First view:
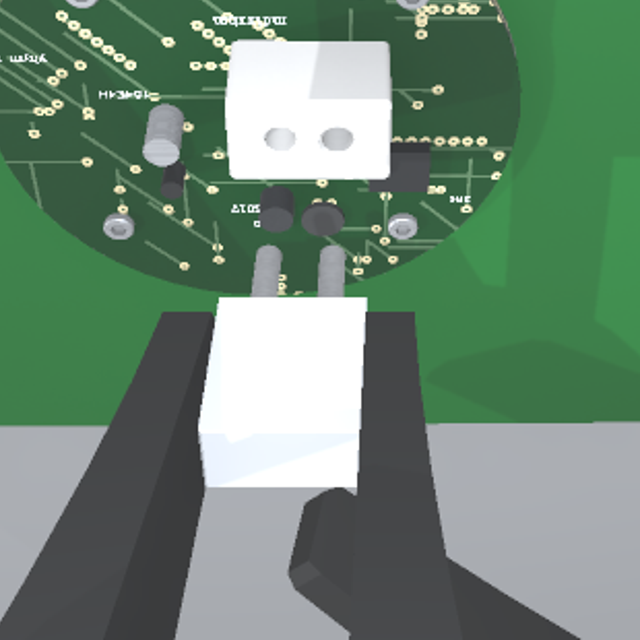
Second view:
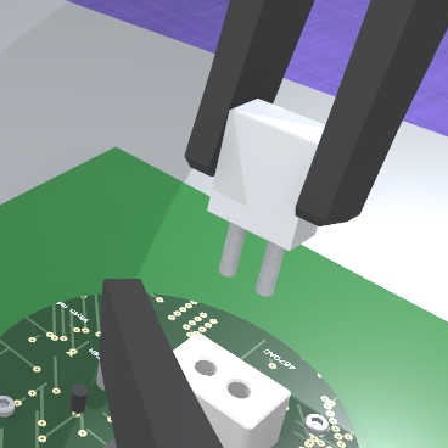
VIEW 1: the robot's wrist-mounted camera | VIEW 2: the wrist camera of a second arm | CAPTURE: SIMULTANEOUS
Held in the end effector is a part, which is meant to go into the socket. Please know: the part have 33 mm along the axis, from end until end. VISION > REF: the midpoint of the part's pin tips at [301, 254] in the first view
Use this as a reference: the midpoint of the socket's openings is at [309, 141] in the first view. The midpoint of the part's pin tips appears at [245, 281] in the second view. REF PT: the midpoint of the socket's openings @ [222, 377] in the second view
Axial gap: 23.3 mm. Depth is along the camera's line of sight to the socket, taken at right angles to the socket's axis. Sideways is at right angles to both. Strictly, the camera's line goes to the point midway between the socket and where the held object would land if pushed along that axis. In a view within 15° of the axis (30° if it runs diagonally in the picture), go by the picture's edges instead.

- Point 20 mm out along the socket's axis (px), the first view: [305, 243]
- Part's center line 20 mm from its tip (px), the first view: [290, 368]
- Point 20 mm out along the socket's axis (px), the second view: [240, 299]
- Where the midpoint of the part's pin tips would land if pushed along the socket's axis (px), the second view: [224, 372]
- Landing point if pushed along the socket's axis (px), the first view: [305, 134]

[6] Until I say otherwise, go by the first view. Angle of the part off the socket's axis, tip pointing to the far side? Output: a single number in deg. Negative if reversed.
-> 6

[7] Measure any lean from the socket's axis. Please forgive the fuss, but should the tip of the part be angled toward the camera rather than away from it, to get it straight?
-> Yes

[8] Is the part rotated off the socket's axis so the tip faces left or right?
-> Right

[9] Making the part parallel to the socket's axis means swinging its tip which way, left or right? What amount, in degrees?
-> 2° left

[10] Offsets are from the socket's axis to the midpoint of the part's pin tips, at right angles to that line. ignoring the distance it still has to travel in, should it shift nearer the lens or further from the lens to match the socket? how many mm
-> further from the lens, 1.4 mm

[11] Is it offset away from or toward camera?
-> Toward
